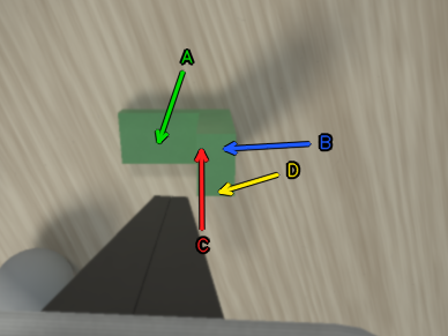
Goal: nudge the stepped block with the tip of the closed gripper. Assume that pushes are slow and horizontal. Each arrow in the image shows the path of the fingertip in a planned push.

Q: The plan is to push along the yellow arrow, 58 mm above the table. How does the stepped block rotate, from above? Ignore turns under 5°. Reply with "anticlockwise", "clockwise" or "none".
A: clockwise
